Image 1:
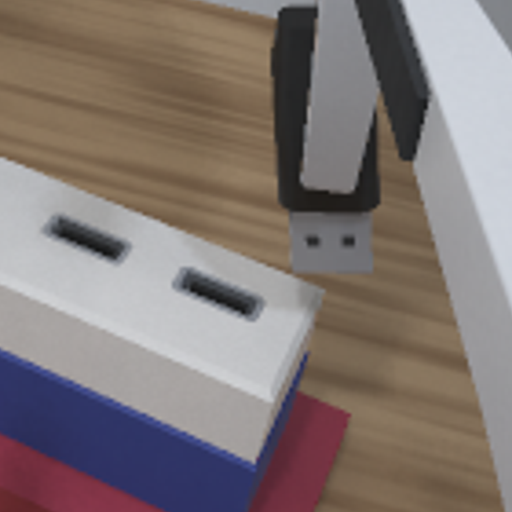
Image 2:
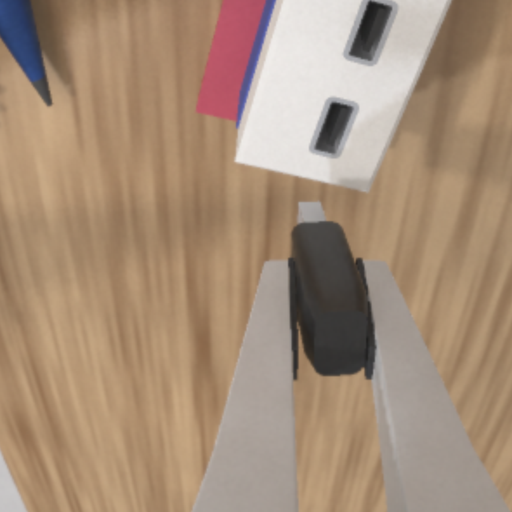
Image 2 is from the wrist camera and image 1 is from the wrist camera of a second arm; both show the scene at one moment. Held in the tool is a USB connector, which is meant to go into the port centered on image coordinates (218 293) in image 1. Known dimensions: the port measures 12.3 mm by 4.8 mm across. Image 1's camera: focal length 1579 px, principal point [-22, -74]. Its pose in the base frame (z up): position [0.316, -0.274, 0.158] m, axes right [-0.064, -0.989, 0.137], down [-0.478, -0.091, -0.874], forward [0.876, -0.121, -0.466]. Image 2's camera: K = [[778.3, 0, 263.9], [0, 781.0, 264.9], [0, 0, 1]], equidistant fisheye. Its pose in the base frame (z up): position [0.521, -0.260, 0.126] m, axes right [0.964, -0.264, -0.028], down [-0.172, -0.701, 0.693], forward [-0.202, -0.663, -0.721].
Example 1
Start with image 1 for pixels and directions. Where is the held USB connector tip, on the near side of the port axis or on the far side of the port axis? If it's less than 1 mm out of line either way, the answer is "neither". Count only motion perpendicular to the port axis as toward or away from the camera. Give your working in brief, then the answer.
Image 1: leading end at [331, 266], port at [218, 293]
Image 2: leading end at [308, 228], port at [333, 128]
Let g be the gap along the axis, d the offset away from image 1's camera, and s the offset to the right in image 1
s ≈ 15.4 mm
In image 1 it looks 9.1 mm out along the axis: 0.78 g + 0.62 d - 0.02 s = 9.1
In image 2 it looks -6.5 mm across the axis (right is positive): 0.97 d - 0.25 s = -6.5
Solving: g = 14.2 mm, d = -2.7 mm
=> near side
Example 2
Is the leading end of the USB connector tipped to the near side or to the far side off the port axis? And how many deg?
3 degrees to the near side
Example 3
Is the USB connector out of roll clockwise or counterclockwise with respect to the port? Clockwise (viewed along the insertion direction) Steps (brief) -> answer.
Across its leading end, its midline runs from [291, 265] to [372, 266]
Matched to the port, that would run from [293, 260] to [371, 272]
So it's rolled about 15° counterclockwise
=> counterclockwise
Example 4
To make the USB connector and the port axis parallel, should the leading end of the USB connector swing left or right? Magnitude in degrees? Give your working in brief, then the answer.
Leading end at [331, 266]
10 mm back along its center line: [329, 208]
If it were straight, that would be at [348, 214]
The difference has a component of 19.3 px left
At about 6.89 px/mm, that's 19.3 / 6.89 = 2.8 mm
Its tail end leans asin(2.8 / 10) = 16° that way, so its leading end points right
=> 16 degrees left
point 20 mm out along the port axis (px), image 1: [245, 194]
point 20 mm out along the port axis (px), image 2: [338, 188]
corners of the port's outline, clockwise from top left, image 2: [331, 100], [354, 106], [335, 154], [313, 149]
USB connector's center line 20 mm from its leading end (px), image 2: [322, 276]
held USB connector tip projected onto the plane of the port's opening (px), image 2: [307, 185]
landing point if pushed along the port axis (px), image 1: [310, 335]
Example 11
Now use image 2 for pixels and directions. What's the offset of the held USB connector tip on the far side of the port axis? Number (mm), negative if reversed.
14.4
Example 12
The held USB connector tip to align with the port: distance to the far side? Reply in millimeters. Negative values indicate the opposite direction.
-14.4
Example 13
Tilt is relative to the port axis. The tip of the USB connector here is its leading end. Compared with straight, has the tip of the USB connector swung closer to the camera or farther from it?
farther
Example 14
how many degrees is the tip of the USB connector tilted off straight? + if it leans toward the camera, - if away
-15°
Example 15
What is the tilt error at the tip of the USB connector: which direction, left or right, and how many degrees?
Left, 7°
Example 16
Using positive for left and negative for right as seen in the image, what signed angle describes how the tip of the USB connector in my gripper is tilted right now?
7°
